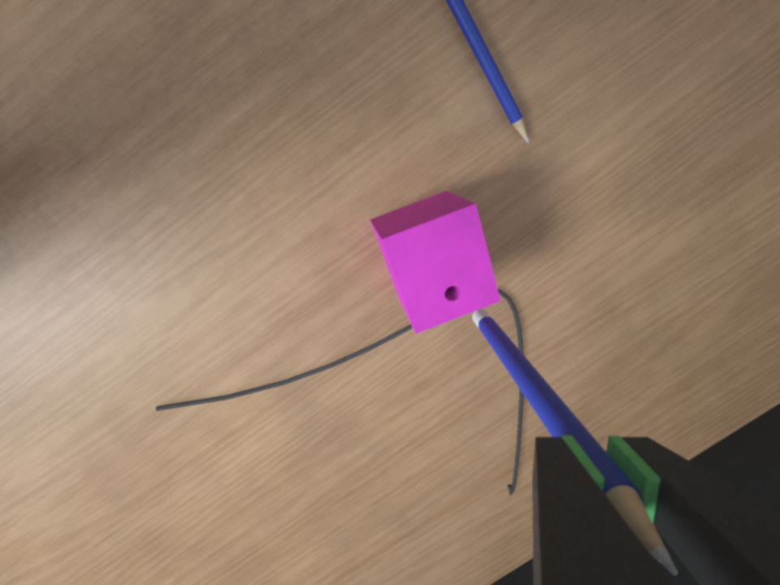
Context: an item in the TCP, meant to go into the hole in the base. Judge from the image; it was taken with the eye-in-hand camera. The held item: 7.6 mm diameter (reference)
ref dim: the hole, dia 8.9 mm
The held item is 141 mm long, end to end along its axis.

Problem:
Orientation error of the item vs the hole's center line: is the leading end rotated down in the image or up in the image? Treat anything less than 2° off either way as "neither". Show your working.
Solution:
Leading end at x=480, y=315
50 mm back along its center line: x=508, y=353
If it were straight, that would be at x=528, y=371
The difference has a component of 17.8 px up in the image
At about 2.43 px/mm, that's 17.8 / 2.43 = 7.3 mm
Its rear end leans asin(7.3 / 50) = 8° that way, so its leading end points down in the image
Answer: down
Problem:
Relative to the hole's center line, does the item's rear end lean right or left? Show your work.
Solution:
Leading end at x=480, y=315
50 mm back along its center line: x=508, y=353
If it were straight, that would be at x=528, y=371
The difference has a component of 20.7 px left
At about 2.6 px/mm, that's 20.7 / 2.6 = 8.0 mm
Its rear end leans asin(8.0 / 50) = 9° that way, so its leading end points right
Answer: left
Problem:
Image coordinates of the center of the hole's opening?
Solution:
x=452, y=293
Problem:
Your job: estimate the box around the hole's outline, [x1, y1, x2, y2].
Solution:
[444, 285, 460, 301]
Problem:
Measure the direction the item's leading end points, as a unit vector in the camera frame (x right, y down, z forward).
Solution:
[0.00, -0.22, 0.98]
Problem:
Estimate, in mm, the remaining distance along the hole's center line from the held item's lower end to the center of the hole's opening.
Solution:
31.1 mm
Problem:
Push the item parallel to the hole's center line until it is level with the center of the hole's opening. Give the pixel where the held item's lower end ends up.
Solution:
x=459, y=292
